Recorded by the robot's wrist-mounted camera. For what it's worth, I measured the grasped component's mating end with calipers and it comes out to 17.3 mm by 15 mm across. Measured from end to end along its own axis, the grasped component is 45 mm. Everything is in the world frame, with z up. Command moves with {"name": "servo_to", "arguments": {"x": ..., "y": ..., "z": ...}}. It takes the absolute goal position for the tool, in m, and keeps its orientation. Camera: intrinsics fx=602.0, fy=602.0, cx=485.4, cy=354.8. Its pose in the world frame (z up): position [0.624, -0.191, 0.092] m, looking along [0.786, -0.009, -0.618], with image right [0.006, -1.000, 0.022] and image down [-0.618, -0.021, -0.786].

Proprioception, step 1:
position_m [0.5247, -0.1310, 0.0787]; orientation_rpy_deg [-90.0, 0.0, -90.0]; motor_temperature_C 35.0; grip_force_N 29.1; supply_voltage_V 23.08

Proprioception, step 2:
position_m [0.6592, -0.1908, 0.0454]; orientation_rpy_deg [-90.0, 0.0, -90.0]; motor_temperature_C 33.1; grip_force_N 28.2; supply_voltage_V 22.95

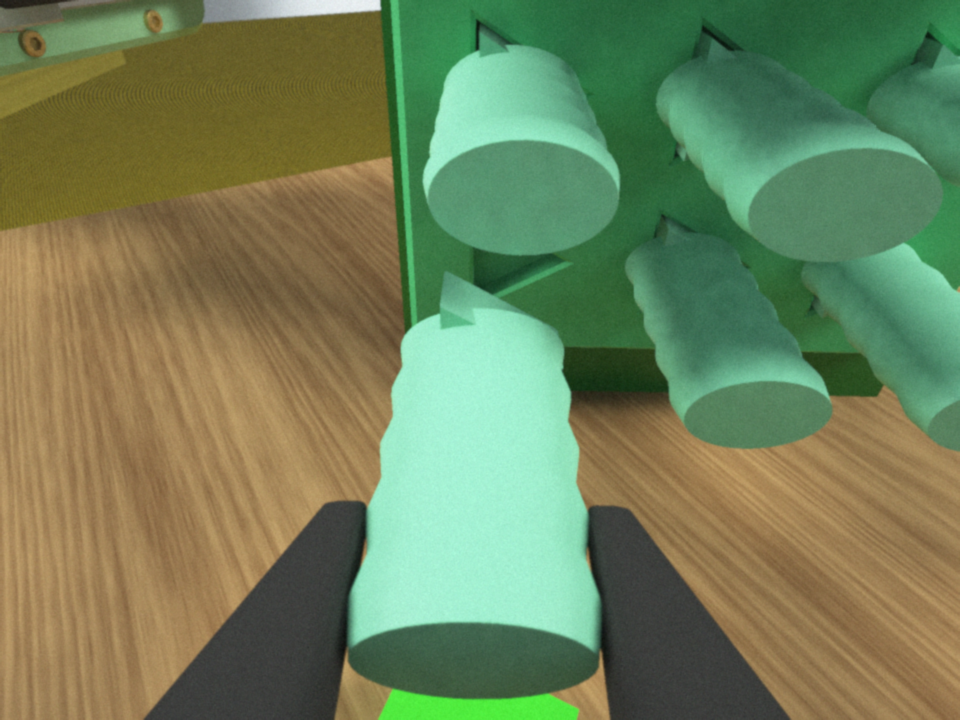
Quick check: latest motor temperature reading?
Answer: 33.1 C
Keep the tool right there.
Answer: {"name": "servo_to", "arguments": {"x": 0.6592, "y": -0.1908, "z": 0.0454}}
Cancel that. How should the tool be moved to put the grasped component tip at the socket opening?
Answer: {"name": "servo_to", "arguments": {"x": 0.6888, "y": -0.1944, "z": 0.0387}}
